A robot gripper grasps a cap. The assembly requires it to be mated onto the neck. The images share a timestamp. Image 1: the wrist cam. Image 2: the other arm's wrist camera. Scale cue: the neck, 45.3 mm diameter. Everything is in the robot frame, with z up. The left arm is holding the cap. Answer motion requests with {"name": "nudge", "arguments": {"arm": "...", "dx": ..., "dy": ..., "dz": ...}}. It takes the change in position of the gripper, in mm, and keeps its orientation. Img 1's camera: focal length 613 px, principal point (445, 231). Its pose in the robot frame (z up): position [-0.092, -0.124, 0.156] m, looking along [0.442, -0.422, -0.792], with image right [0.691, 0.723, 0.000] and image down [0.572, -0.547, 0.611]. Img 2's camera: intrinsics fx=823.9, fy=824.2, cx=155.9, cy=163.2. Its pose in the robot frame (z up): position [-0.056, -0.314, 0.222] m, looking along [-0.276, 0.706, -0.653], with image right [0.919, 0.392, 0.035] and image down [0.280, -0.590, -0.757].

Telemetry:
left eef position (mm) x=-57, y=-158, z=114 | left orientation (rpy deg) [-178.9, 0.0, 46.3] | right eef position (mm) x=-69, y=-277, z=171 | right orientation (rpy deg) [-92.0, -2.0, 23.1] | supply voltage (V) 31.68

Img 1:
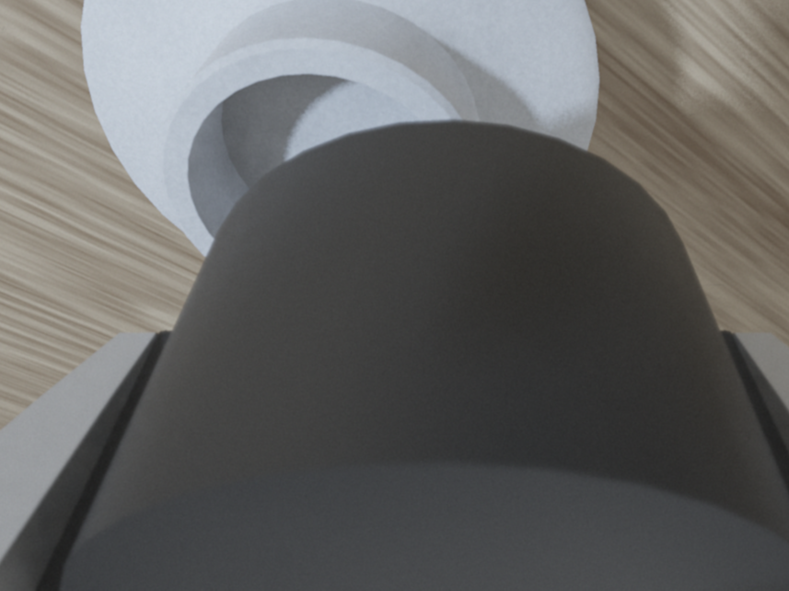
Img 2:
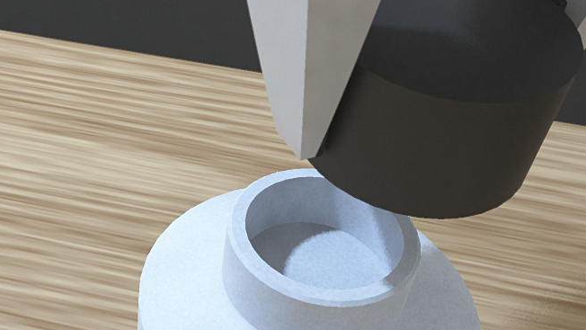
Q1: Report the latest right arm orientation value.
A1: [-92.0, -2.0, 23.1]
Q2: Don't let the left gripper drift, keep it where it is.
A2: {"name": "nudge", "arguments": {"arm": "left", "dx": 0, "dy": 0, "dz": 0}}
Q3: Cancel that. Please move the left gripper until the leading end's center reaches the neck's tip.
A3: {"name": "nudge", "arguments": {"arm": "left", "dx": -12, "dy": -12, "dz": -24}}
